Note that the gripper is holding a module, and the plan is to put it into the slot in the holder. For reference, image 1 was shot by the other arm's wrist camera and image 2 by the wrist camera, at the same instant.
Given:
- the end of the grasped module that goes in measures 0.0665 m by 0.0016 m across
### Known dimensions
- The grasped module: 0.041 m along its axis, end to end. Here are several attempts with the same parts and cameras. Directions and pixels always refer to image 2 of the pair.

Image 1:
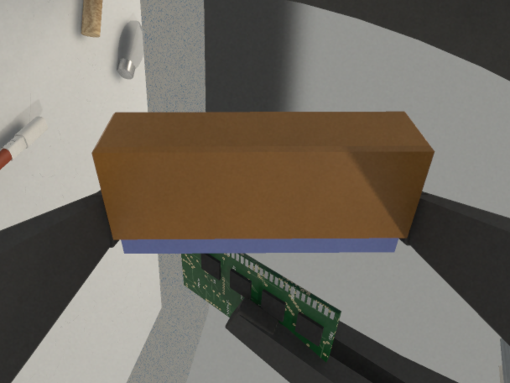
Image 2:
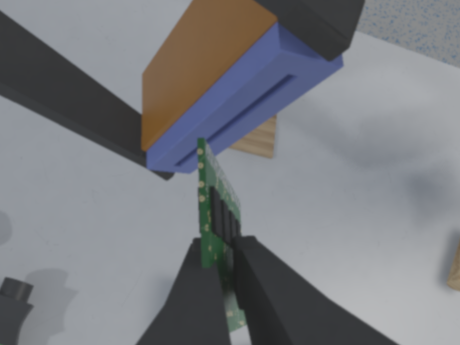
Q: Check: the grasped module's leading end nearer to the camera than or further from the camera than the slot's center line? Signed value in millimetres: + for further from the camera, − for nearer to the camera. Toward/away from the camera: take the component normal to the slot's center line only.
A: +2.6
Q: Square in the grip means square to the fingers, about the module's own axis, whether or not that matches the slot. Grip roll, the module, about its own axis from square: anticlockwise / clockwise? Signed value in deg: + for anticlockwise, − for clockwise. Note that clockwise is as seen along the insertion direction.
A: +11
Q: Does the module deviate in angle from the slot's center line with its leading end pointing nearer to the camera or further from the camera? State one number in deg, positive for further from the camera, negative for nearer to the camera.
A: -2
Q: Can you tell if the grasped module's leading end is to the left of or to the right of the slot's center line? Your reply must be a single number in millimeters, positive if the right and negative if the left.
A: -0.3
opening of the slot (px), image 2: [222, 130]

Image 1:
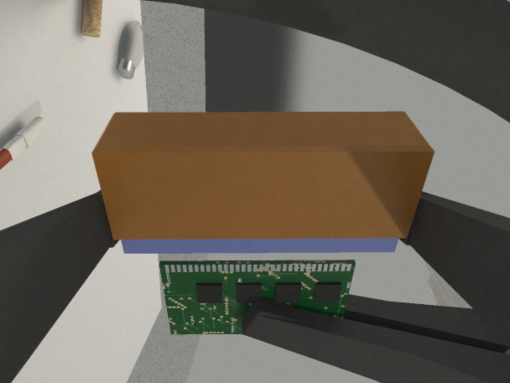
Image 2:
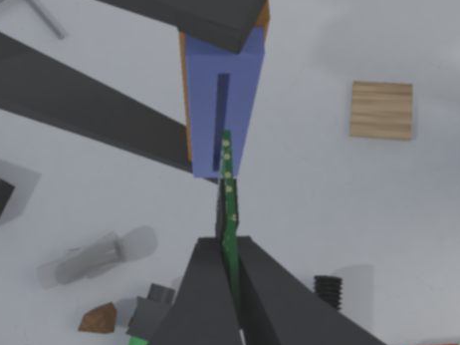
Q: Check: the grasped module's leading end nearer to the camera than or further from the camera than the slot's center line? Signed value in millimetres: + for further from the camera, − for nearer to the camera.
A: 0.0
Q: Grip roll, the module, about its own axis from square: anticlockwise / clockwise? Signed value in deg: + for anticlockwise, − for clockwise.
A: 0
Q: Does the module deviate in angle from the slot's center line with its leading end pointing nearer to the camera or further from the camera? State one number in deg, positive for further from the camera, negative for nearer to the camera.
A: 0
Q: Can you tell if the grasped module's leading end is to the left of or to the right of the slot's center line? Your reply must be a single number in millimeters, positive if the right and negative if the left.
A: 0.0
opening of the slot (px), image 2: [219, 134]

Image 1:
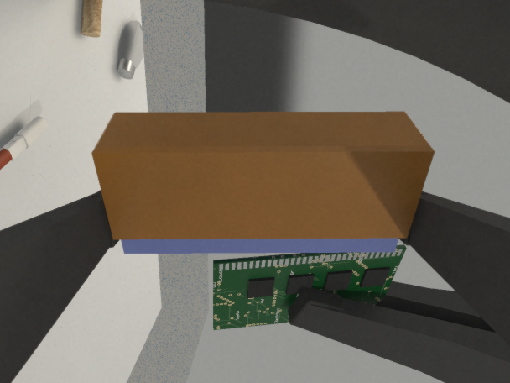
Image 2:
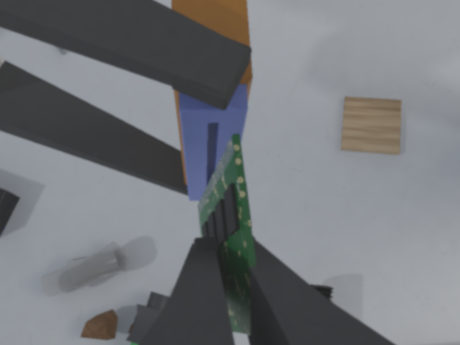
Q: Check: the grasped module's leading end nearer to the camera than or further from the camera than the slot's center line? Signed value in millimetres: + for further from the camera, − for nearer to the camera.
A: -18.4
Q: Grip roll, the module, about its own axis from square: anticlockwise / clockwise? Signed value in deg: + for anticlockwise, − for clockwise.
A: -7
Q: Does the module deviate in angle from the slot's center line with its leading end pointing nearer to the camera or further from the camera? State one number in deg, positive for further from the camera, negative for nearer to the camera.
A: -3
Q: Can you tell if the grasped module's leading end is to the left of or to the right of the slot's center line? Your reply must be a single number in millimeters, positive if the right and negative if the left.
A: +0.6
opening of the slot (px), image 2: [211, 167]

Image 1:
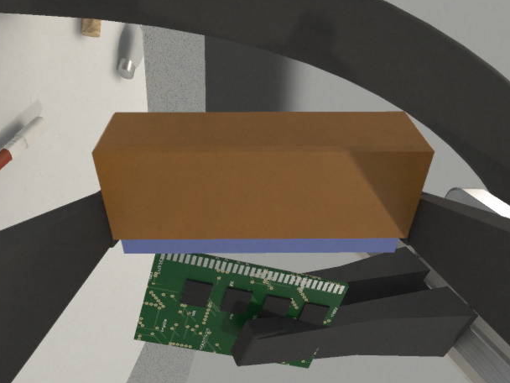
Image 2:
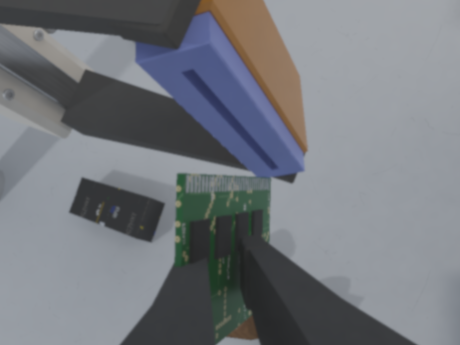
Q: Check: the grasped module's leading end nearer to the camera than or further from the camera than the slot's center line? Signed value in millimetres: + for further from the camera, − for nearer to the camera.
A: +1.3
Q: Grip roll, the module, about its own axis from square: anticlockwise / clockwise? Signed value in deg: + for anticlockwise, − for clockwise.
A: +24
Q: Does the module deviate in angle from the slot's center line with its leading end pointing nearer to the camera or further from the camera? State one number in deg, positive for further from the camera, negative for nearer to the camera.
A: -19
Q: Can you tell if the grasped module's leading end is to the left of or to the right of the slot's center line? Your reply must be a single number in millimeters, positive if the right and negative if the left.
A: -2.3
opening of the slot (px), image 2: [241, 131]
